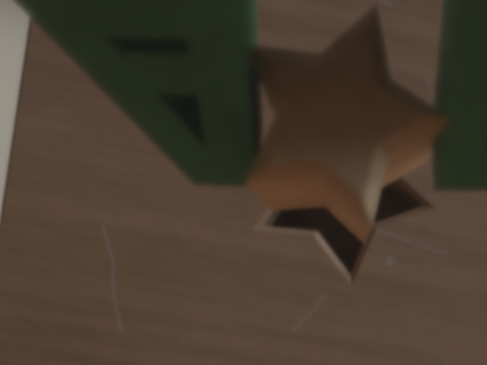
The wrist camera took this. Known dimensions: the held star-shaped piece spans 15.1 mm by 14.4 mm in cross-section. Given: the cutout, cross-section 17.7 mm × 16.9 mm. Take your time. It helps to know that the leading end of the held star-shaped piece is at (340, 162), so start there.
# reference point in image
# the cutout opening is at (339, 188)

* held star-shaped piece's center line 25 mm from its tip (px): (338, 123)
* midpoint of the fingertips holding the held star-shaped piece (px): (346, 157)
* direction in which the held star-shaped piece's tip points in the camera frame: [-0.01, -0.13, 0.99]
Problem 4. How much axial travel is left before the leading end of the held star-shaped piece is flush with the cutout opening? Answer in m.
Hard to tell when looking along the axis: probably 0.0130 to 0.0270 m. A look from the side would help.
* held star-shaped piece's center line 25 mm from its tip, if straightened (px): (338, 125)
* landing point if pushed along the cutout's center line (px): (340, 179)
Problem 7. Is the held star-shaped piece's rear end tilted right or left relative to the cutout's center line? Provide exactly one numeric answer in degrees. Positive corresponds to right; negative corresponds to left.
0
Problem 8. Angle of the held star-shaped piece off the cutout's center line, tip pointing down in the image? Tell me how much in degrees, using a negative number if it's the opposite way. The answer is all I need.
0
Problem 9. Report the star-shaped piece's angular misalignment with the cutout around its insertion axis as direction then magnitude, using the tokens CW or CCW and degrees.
CCW 10
